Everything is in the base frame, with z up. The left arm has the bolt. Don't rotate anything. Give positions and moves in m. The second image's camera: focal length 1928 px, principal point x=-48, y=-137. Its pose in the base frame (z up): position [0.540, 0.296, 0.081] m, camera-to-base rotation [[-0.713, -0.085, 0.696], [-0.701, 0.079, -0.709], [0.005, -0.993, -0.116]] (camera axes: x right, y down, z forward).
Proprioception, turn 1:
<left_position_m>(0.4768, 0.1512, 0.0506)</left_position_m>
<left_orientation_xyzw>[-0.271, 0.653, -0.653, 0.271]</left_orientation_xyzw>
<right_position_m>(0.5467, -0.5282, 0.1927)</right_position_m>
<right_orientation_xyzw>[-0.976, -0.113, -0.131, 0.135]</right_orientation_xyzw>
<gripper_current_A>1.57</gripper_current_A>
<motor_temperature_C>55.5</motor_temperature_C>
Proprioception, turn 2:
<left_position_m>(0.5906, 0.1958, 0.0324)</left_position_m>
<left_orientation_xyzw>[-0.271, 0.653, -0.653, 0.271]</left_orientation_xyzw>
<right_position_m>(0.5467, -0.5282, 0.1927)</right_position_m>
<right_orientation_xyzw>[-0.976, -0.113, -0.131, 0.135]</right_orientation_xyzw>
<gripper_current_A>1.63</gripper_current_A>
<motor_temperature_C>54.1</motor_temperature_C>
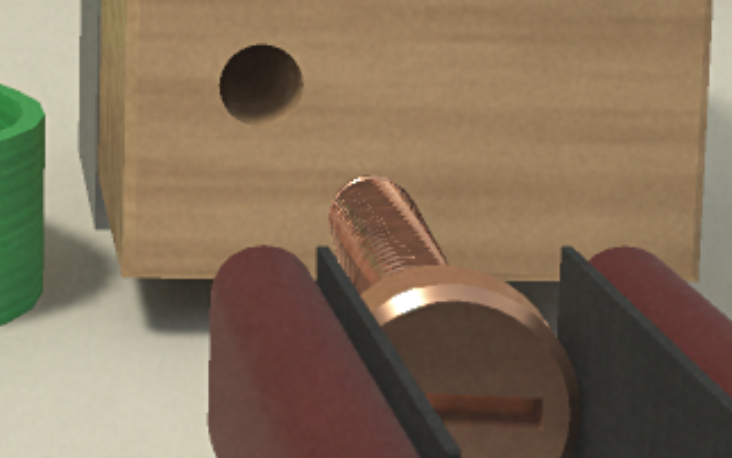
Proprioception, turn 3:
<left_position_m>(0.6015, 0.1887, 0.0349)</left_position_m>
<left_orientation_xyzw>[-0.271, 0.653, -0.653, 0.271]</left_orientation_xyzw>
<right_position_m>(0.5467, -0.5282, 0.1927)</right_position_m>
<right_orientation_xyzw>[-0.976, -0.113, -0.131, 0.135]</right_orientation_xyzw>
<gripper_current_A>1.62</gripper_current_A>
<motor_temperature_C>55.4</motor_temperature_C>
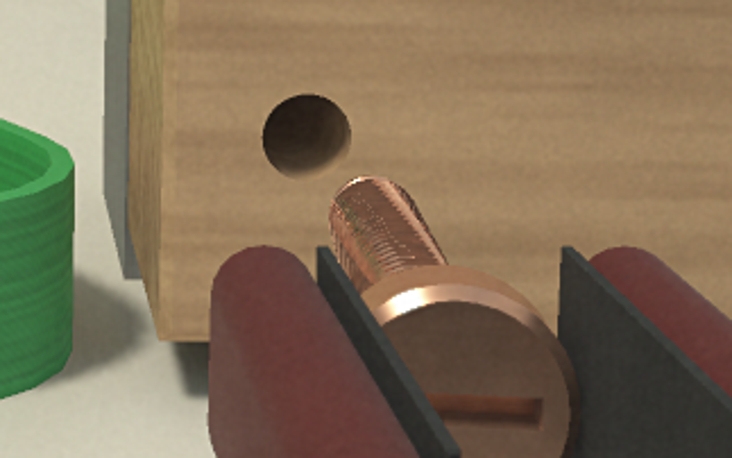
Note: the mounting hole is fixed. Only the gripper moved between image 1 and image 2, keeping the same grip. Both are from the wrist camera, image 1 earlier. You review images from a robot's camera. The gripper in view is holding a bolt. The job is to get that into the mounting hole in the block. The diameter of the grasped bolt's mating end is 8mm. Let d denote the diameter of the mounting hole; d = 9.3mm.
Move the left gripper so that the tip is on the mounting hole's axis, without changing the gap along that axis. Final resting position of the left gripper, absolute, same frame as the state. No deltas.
(0.6022, 0.1894, 0.0349)
